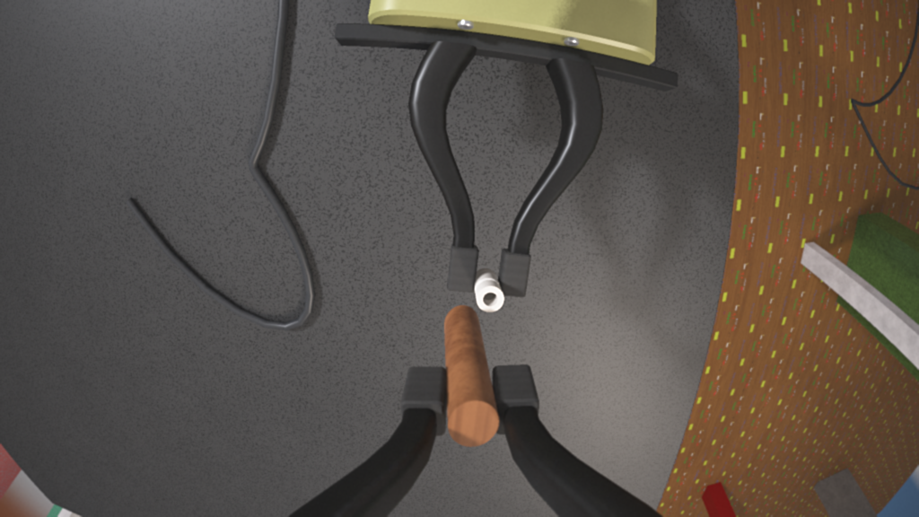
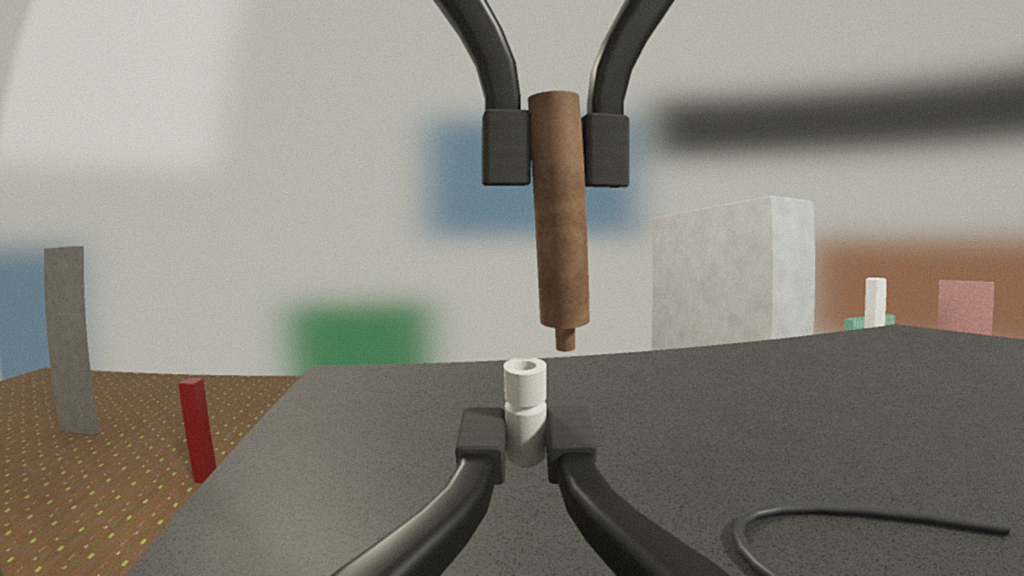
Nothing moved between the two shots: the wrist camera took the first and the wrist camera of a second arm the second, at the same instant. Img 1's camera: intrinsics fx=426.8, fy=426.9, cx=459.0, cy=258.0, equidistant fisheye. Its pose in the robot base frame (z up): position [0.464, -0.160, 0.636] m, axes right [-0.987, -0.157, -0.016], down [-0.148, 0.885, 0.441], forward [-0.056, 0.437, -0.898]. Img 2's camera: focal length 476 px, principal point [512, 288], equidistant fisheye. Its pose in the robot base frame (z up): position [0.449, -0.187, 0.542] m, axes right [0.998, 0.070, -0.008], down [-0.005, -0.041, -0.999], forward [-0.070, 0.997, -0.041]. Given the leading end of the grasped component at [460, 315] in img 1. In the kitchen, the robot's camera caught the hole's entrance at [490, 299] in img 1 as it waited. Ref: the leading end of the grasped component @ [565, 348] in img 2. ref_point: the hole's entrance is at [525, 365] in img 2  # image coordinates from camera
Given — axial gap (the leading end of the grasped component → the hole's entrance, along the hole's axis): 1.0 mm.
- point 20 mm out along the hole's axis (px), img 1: [496, 323]
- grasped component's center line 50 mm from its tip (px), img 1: [472, 417]
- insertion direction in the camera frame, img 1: [-0.02, -0.24, 0.97]
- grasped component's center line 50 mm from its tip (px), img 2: [554, 108]
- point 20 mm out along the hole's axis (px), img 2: [523, 268]
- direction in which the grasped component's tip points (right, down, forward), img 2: [0.06, 0.98, 0.18]
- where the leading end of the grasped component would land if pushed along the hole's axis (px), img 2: [565, 353]
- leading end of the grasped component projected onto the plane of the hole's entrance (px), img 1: [460, 314]

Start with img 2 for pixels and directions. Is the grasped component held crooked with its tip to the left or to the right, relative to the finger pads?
right

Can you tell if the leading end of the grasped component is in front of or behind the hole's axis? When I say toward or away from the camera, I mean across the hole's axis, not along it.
behind

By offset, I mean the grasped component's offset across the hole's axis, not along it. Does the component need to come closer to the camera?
Yes.

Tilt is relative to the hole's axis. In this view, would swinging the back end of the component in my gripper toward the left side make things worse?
Yes

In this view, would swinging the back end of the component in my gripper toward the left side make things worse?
Yes

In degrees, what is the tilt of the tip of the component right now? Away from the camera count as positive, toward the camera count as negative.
-4.3°

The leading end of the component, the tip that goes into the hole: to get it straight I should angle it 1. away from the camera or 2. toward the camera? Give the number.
1
